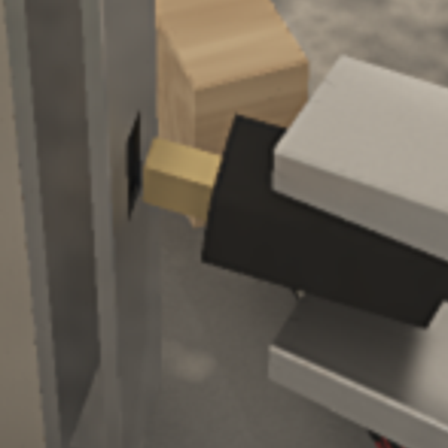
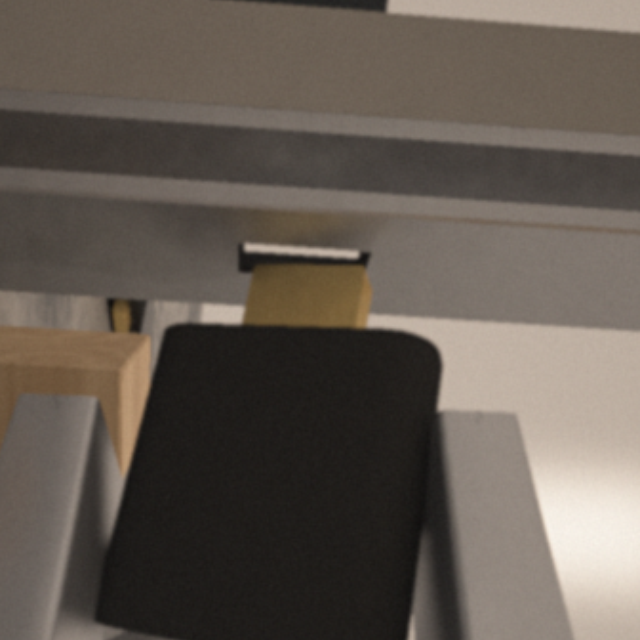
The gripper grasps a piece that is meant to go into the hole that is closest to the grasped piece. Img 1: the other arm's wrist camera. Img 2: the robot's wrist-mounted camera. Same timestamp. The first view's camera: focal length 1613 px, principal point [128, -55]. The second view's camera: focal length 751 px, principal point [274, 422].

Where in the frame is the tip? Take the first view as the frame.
[147, 169]

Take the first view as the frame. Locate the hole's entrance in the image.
[134, 165]

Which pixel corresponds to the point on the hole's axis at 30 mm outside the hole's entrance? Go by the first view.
[326, 202]

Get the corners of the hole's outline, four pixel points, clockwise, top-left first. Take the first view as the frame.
[138, 117], [140, 186], [130, 213], [127, 143]

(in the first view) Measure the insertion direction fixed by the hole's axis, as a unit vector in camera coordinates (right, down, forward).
[-0.96, -0.16, 0.23]

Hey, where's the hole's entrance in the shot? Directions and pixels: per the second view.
[302, 262]

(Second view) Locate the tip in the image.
[313, 275]

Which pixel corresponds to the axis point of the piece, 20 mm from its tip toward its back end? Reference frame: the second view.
[285, 419]

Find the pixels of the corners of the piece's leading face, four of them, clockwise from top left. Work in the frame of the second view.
[257, 265], [363, 265], [370, 285], [268, 284]

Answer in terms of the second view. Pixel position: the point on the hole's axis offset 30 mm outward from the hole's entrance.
[294, 484]

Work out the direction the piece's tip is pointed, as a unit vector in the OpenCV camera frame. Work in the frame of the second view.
[0.19, -0.93, 0.31]

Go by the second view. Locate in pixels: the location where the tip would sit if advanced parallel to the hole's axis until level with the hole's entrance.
[314, 257]

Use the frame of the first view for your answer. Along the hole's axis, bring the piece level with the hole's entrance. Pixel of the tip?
[131, 166]

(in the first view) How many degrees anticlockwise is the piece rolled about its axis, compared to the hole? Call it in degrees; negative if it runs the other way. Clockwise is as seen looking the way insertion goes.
20.6

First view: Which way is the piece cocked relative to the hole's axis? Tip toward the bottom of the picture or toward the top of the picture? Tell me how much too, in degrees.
5.3 deg up

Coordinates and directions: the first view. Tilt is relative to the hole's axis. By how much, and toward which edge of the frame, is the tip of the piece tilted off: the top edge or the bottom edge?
5.3° toward the top edge

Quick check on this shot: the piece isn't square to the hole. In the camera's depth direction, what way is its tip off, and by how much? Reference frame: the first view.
Toward the camera, 6.3°

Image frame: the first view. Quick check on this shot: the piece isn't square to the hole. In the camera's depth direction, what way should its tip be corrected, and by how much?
Away from the camera, 6.3°

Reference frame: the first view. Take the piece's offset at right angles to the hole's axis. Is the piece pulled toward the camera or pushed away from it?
pulled

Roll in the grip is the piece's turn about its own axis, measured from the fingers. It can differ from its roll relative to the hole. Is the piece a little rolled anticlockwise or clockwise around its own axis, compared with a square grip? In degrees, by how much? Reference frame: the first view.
18.6 deg anticlockwise

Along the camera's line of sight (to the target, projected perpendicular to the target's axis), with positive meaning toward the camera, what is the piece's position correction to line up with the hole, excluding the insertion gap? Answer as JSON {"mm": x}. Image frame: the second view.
{"mm": -1}

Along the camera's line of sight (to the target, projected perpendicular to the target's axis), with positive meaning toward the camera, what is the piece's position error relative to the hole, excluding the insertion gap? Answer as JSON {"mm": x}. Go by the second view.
{"mm": 1}
